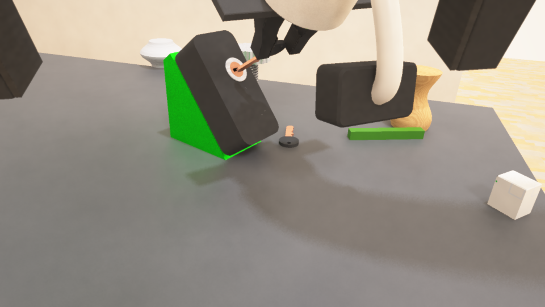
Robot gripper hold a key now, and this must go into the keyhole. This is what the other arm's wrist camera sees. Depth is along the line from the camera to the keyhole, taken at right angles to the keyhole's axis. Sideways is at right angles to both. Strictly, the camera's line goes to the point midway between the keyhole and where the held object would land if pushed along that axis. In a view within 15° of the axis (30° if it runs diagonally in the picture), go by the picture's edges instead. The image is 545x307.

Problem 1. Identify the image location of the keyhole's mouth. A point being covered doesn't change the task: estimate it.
[236, 69]

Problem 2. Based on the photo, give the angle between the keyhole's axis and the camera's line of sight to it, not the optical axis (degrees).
48

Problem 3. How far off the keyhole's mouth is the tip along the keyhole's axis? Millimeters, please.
8 mm

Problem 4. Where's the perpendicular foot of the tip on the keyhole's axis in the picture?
[242, 65]

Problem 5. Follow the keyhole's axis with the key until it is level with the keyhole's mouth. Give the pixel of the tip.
[232, 75]

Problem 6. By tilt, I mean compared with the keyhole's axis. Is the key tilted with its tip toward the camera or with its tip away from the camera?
It's tilted 21° with its tip toward the camera.

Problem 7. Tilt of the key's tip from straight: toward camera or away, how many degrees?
Toward, 21°

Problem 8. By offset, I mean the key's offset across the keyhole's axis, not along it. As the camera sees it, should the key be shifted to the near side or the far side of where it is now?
the far side

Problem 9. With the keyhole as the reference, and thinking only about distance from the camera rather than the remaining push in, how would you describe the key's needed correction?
Further from the camera

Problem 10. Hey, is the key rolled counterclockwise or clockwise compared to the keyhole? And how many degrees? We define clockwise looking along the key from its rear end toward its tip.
Unclear from this view: probably between 36° clockwise and 1° counterclockwise. A closer look or another angle would help.
